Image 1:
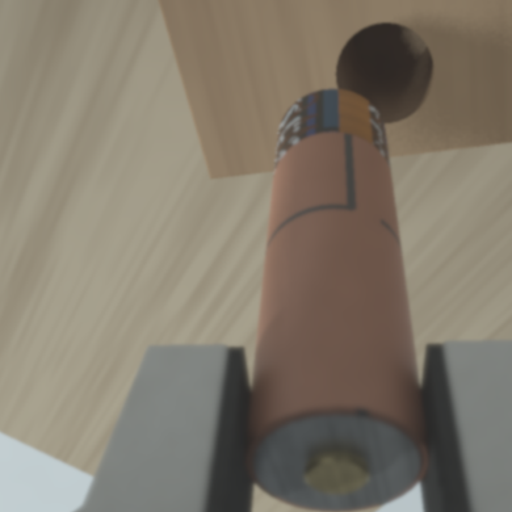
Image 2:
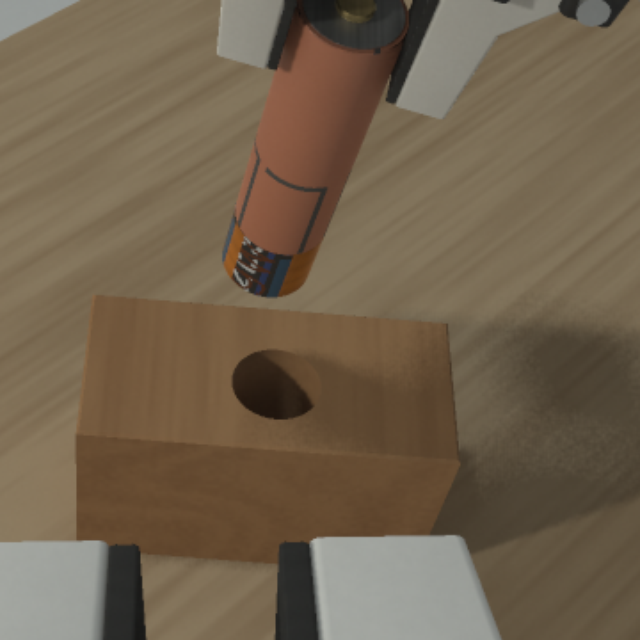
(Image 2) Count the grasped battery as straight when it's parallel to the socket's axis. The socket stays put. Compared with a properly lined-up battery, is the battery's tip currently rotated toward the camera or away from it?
The tip is rotated 7.2° away from the camera.
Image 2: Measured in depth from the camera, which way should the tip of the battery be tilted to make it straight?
Toward the camera
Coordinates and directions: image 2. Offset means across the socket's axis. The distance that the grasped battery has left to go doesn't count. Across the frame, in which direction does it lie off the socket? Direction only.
left
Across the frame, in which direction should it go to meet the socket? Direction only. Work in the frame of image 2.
right
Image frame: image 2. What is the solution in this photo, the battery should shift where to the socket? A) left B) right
B
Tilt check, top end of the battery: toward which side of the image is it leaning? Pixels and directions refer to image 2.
Right
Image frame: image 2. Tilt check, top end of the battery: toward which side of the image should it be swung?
Left
